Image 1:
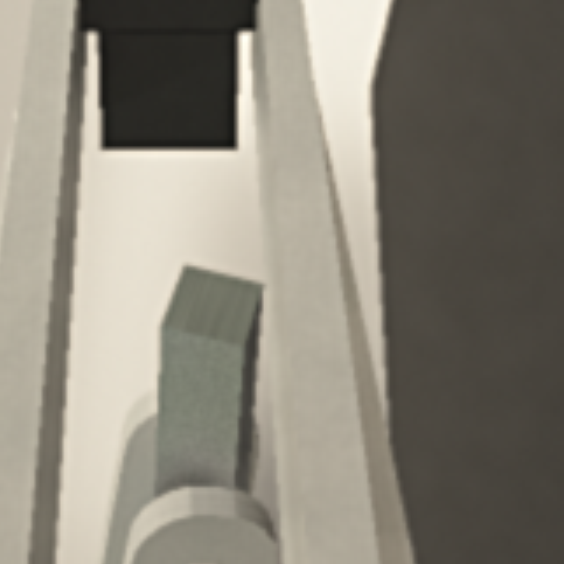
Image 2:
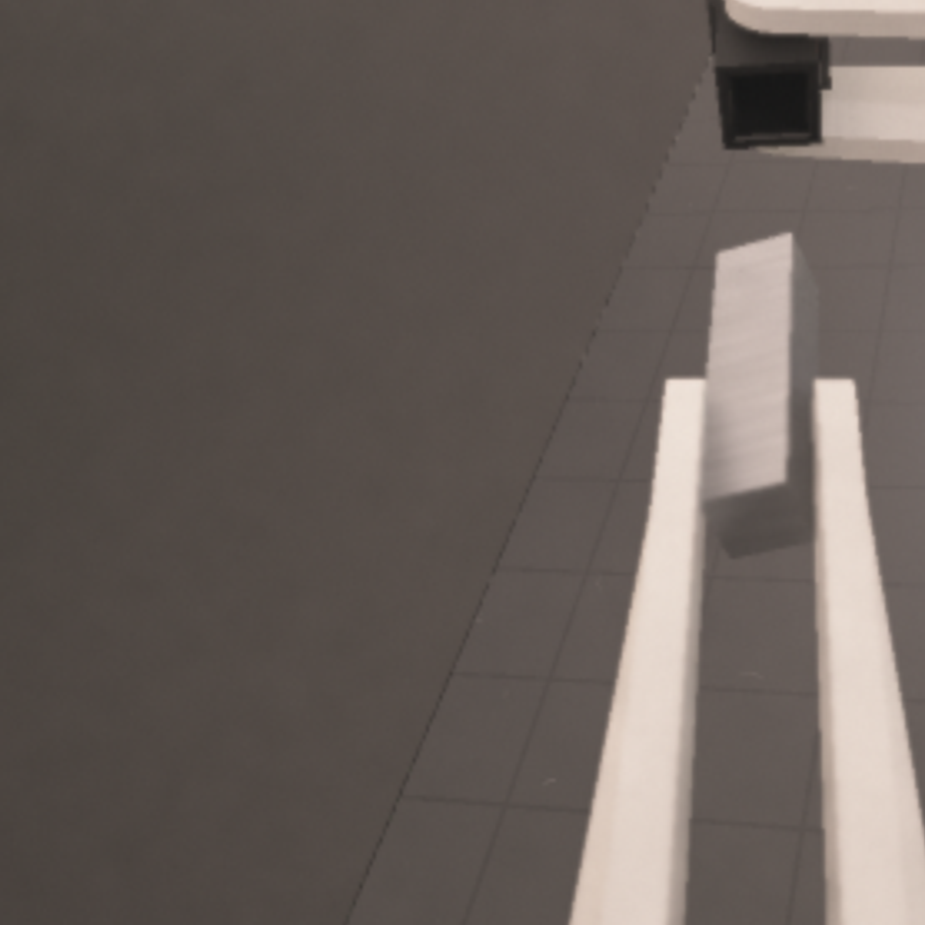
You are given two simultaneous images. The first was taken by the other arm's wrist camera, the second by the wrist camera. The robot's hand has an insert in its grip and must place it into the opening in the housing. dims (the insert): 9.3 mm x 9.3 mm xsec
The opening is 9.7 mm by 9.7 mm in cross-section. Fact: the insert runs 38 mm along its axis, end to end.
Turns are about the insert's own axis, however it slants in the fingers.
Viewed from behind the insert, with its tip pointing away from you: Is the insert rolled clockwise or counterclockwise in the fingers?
counterclockwise

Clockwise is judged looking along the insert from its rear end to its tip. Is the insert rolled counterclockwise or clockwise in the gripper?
counterclockwise

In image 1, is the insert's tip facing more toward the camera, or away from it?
toward
